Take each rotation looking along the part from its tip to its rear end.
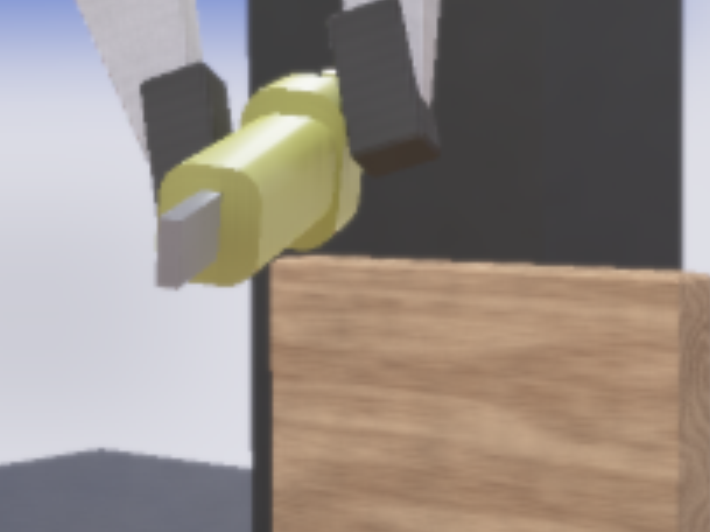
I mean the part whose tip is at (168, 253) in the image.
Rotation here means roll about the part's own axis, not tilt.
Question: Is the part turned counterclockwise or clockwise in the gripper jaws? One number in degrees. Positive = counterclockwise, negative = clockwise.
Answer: -24
